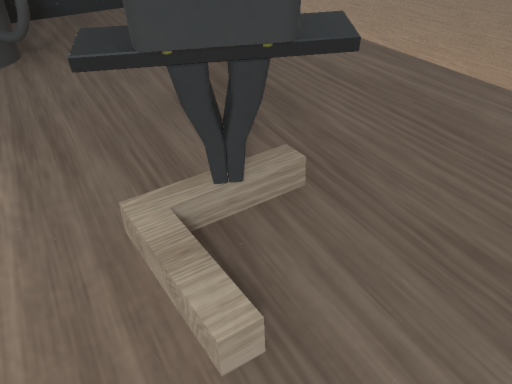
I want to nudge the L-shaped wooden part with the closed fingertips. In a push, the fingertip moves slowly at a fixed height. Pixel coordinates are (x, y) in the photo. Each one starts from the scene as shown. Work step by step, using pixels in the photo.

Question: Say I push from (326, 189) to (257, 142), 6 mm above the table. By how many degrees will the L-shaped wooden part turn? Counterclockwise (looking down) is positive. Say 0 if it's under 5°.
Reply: Center of mass: (209, 226)
Looking along the push, its line passes 63 mm right of the center of mass.
Pushing on the right turns it counterclockwise.
Answer: 28

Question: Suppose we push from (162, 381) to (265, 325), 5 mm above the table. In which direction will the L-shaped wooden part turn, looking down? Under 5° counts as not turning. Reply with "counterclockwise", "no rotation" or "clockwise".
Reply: Center of mass: (209, 226)
Looking along the push, its line passes 57 mm right of the center of mass.
Pushing on the right turns it counterclockwise.
Answer: counterclockwise

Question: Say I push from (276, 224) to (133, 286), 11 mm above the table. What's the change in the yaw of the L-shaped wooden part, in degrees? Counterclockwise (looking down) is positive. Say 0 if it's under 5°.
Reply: Center of mass: (209, 226)
Looking along the push, its line passes 19 mm left of the center of mass.
Pushing on the left turns it clockwise.
Answer: -28

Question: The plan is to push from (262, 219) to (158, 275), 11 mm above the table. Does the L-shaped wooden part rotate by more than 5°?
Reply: Center of mass: (209, 226)
Looking along the push, its line passes 14 mm left of the center of mass.
Pushing on the left turns it clockwise.
Answer: Yes.

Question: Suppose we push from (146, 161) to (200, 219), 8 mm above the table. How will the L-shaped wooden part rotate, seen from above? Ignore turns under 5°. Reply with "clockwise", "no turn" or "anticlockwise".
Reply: Center of mass: (209, 226)
The line of the push goes through the center of mass.
That leaves almost no lever to turn it.
Answer: no turn
